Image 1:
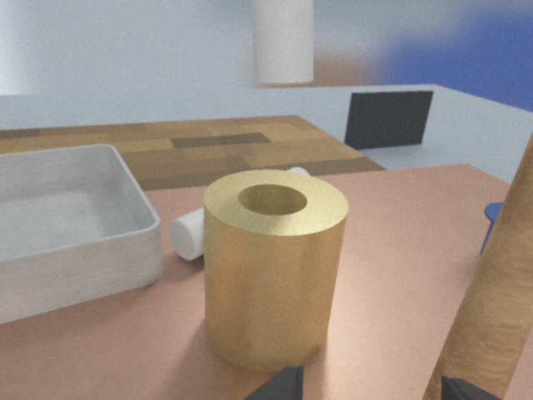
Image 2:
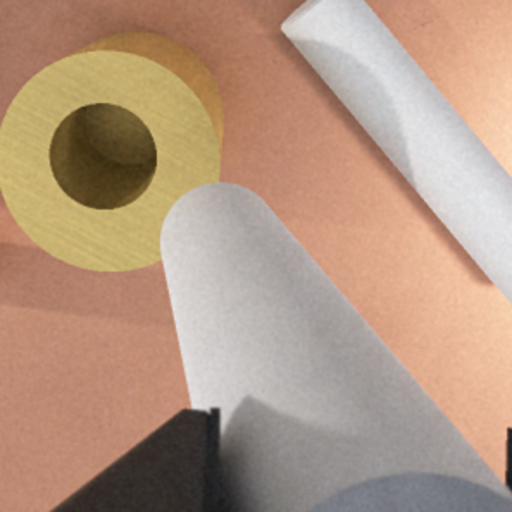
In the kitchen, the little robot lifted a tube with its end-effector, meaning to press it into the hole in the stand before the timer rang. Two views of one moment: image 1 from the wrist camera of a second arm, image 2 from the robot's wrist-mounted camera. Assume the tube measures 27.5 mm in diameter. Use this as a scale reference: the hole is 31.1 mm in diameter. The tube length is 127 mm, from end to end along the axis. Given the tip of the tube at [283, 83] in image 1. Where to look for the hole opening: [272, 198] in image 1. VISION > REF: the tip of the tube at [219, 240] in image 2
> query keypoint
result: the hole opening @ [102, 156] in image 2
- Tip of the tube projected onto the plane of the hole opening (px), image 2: [222, 191]
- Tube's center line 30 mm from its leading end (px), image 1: [282, 14]

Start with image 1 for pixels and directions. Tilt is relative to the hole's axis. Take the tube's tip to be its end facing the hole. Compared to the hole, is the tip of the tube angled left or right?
Right.

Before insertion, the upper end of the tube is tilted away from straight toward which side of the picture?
Left

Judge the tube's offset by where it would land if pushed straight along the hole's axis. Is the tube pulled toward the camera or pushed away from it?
pushed

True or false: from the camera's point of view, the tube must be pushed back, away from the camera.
False

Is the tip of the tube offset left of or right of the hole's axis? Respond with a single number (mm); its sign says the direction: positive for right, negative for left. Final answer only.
1.2
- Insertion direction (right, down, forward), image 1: [-0.06, 0.89, 0.45]

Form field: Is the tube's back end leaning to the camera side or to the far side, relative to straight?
The back end leans 7° to the far side.

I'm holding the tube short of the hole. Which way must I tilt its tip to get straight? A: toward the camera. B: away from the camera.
B
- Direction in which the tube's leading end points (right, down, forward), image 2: [-0.03, -0.04, 1.00]
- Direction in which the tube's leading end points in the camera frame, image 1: [0.03, 0.94, 0.33]
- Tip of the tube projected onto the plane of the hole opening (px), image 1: [277, 168]
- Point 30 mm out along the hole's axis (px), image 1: [277, 133]
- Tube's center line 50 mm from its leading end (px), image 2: [255, 314]
